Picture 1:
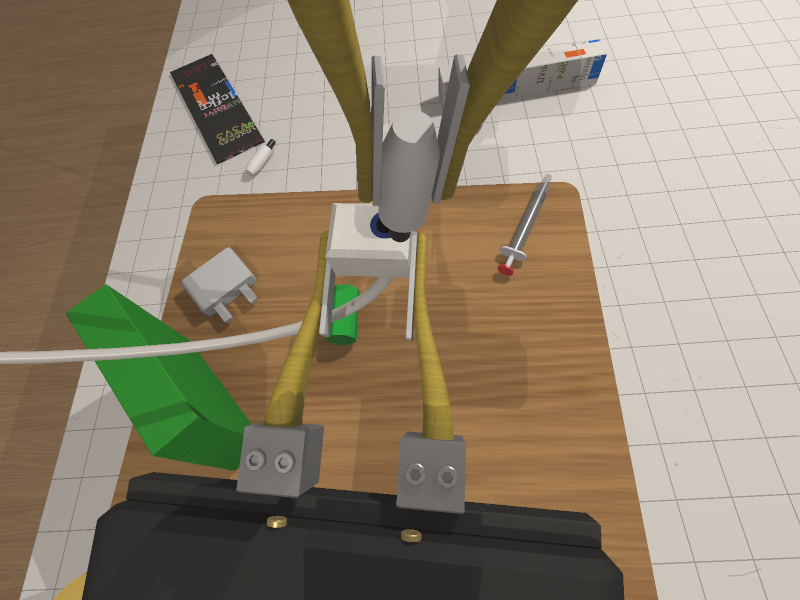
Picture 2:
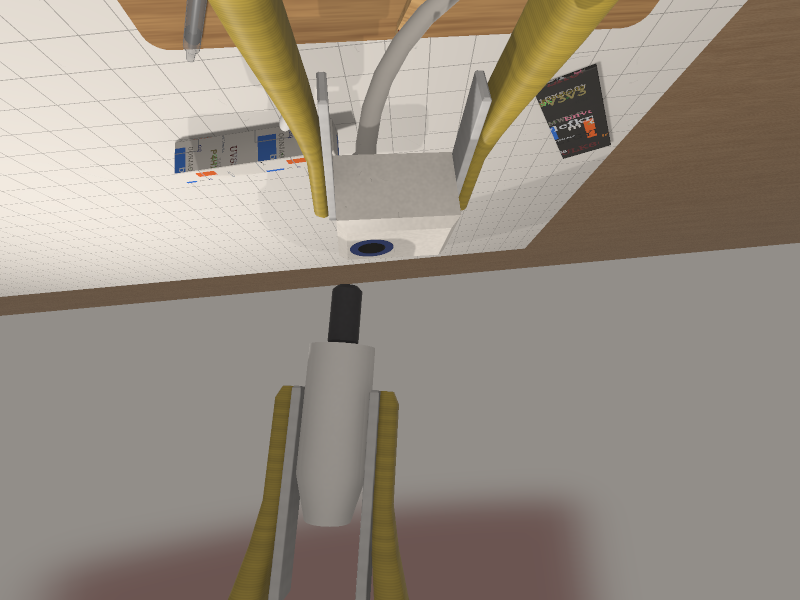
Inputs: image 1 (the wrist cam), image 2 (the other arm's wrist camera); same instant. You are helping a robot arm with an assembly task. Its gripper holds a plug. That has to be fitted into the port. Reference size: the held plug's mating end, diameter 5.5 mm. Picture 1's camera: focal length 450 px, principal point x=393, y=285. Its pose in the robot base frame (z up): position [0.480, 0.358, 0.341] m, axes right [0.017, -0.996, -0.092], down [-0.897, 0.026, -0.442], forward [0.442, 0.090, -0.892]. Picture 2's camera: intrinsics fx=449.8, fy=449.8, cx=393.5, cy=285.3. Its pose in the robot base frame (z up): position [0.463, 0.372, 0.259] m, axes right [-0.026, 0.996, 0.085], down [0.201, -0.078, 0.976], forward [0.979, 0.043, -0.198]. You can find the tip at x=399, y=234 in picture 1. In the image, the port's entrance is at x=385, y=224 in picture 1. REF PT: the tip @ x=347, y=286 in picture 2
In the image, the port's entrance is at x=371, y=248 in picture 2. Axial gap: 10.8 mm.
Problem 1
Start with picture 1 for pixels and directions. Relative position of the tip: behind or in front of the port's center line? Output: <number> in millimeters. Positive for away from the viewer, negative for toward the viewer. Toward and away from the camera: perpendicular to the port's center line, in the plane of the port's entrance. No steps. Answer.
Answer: -10
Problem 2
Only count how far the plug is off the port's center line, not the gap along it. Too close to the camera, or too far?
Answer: Too close.
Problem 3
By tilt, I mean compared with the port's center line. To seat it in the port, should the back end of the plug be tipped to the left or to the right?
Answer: left
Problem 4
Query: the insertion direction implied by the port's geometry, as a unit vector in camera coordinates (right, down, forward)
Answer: [0.10, 0.35, 0.93]
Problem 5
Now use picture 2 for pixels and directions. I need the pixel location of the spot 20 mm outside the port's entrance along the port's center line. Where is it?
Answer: x=379, y=342
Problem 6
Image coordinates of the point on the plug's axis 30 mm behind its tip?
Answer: x=332, y=460
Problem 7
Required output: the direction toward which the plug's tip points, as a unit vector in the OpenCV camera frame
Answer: [0.06, -0.97, 0.25]
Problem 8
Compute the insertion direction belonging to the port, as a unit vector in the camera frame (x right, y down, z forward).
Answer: [-0.09, -0.95, 0.29]
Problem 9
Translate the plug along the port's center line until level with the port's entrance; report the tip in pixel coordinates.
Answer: x=344, y=232
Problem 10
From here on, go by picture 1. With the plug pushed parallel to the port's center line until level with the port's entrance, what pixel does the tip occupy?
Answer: x=403, y=252
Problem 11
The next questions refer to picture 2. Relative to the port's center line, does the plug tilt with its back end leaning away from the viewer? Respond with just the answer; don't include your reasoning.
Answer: yes
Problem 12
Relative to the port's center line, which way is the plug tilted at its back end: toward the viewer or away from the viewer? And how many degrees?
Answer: away, 2.8°
